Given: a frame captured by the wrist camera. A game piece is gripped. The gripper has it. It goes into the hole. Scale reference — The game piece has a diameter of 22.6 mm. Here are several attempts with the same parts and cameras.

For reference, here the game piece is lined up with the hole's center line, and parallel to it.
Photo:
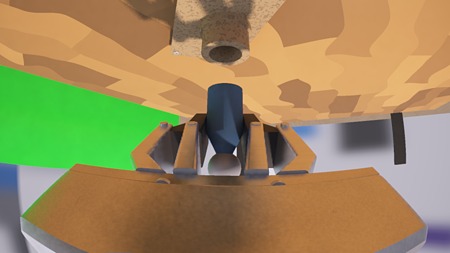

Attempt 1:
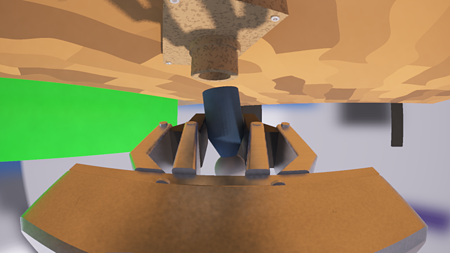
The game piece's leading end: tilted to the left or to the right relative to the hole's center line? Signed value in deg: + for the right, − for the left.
-8
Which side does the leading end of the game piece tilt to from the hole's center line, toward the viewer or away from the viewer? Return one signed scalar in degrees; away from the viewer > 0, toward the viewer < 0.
0

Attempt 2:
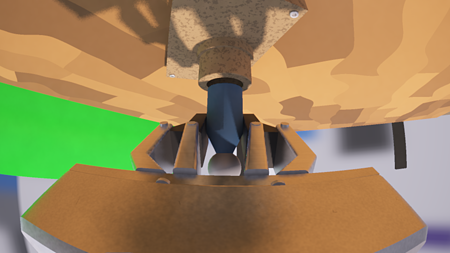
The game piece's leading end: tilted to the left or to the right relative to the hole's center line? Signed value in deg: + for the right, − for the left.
0
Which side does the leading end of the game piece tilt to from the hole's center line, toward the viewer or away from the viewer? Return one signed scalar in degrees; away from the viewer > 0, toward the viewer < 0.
0
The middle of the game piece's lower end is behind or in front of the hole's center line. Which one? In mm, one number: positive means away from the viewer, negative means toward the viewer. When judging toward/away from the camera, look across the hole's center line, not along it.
+3.6

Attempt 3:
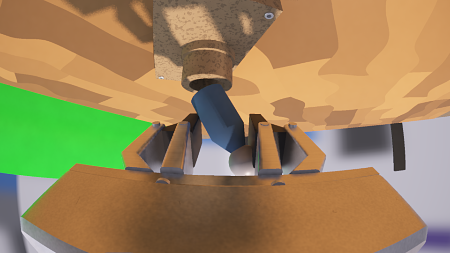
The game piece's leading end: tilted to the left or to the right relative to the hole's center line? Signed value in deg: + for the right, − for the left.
-29
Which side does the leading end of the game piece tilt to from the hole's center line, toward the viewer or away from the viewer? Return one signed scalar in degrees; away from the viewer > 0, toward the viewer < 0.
+6
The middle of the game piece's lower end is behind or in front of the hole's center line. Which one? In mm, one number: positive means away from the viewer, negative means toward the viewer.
0.0

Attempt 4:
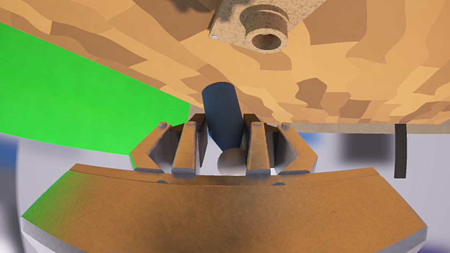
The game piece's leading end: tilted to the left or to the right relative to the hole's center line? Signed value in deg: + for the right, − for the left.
-18
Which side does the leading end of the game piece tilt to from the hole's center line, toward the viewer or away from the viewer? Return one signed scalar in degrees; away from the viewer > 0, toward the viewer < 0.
+9
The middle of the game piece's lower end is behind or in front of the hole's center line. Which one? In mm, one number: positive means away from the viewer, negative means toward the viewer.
-4.6

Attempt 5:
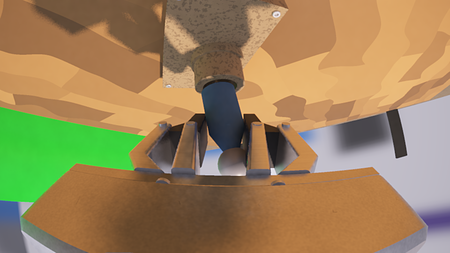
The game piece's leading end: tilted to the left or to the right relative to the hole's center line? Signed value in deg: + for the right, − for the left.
-7
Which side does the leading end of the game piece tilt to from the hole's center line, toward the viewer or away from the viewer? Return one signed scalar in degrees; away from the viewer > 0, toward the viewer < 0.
+5
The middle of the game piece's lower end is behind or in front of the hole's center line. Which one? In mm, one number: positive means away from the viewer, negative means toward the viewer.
0.0

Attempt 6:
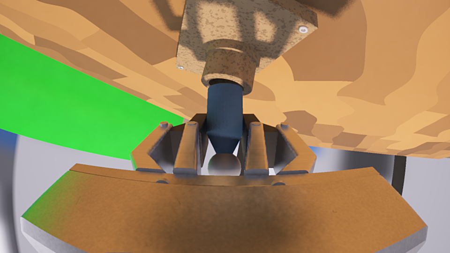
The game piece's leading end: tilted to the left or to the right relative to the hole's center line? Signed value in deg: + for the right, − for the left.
-11
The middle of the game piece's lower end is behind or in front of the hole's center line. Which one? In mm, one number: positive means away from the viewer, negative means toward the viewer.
+0.1

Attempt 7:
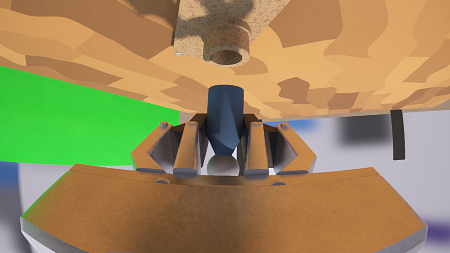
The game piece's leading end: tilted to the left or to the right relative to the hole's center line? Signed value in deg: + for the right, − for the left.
+2
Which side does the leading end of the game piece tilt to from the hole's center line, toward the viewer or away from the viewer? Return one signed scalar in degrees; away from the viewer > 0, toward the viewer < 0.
-3
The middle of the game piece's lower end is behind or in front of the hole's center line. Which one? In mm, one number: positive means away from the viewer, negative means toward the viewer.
-8.8
